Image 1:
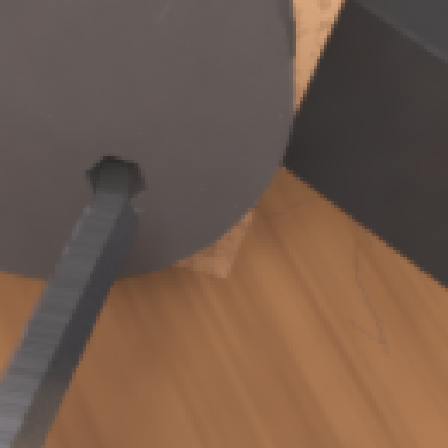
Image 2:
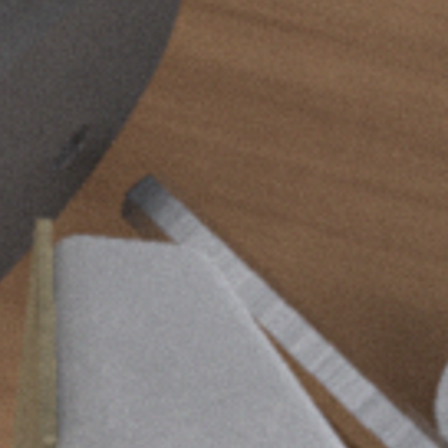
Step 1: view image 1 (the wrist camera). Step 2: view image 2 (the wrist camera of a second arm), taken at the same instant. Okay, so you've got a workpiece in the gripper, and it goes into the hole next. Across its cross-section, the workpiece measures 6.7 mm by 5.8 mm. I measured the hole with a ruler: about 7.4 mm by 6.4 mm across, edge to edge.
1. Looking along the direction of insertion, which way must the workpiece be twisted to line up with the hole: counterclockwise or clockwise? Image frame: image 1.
clockwise
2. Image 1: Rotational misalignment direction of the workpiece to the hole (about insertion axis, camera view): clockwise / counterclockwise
counterclockwise
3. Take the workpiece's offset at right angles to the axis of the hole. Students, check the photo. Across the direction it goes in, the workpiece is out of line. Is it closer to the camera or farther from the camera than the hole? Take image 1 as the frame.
Closer
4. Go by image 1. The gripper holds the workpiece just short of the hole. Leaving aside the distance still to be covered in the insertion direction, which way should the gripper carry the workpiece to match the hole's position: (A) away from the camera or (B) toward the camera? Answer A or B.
A
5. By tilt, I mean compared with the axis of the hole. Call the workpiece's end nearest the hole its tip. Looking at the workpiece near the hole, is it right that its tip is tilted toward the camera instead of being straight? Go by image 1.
No
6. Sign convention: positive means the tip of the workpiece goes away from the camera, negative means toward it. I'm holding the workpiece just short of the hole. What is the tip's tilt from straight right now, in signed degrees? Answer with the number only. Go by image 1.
8.4
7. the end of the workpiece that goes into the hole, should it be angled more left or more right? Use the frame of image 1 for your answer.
left
